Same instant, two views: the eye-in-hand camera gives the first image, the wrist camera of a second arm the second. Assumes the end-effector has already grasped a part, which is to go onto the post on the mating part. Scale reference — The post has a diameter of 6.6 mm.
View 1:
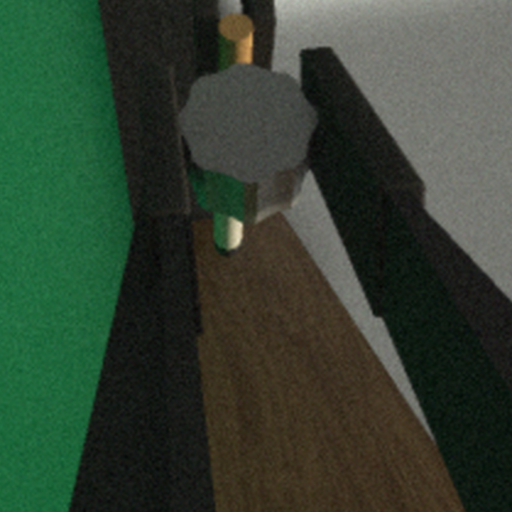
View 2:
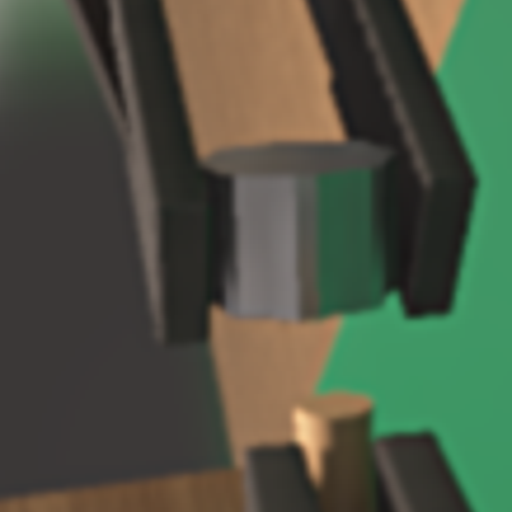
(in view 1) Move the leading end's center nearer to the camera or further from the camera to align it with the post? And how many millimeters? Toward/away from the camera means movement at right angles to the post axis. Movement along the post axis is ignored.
further, 30.8 mm
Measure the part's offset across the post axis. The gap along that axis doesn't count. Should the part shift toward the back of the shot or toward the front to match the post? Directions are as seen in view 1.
Toward the back
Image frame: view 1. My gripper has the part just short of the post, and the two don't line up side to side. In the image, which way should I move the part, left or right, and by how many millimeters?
Left, 3.2 mm
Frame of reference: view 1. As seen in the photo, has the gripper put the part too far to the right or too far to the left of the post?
It has put it too far to the right.
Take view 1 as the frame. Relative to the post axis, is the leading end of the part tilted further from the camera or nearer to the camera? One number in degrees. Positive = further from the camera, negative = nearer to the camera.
-1.8
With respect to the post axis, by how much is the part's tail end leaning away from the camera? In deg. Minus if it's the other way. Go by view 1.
1.8
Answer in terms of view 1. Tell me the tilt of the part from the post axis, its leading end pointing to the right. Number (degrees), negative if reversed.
1.7
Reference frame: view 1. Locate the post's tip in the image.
(236, 26)
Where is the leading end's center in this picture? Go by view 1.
(245, 165)
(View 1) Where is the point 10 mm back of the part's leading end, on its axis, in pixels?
(246, 135)
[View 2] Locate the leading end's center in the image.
(299, 295)
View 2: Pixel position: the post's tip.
(334, 404)
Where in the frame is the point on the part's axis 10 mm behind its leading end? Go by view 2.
(296, 202)
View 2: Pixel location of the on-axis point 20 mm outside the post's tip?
(322, 172)
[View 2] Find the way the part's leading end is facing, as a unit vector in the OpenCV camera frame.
[0.05, 0.92, 0.39]
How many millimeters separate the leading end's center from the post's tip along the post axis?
2.3 mm
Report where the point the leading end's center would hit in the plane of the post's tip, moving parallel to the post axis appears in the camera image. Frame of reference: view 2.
(300, 316)
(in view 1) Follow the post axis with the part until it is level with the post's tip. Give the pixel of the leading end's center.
(245, 171)
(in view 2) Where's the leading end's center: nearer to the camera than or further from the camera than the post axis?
further
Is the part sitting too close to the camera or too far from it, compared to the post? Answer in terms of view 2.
Too far
